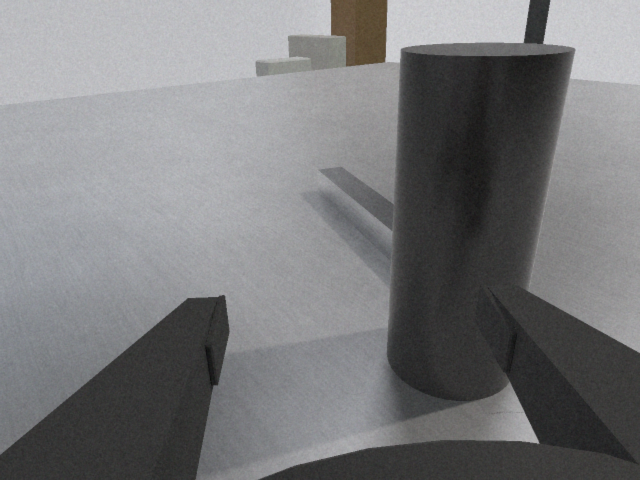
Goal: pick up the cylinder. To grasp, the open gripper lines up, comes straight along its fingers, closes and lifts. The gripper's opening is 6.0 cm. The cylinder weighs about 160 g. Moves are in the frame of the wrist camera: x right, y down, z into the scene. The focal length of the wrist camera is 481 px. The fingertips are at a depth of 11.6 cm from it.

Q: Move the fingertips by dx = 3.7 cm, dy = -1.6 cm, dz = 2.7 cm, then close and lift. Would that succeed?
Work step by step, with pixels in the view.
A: Open fingertips: (370, 243) and (571, 236)
Their height above the table: 5.6 cm
Way in: clear.
The fingers overlap it by 0.7 cm from their tips.
They meet a corner or a slope.
That's too steep for friction to hold.
Answer: No
